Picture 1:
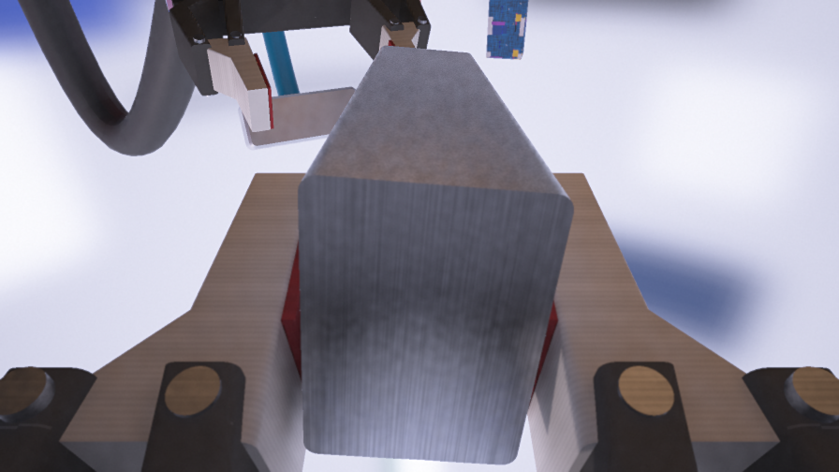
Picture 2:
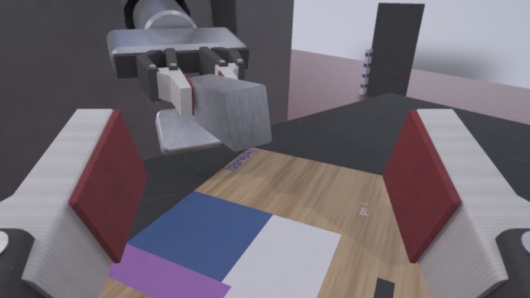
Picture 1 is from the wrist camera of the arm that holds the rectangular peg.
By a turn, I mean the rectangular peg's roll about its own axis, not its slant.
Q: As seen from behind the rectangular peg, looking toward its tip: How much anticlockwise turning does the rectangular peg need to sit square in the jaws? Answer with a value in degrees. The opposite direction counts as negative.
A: +5
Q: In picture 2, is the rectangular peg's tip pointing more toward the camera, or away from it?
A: Toward
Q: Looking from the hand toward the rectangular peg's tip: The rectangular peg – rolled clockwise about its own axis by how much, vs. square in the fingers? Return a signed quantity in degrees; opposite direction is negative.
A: +5
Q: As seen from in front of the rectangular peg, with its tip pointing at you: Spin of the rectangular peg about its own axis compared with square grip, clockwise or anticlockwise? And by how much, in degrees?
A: Anticlockwise, 5 degrees
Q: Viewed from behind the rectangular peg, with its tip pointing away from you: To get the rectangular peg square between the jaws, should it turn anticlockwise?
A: Yes
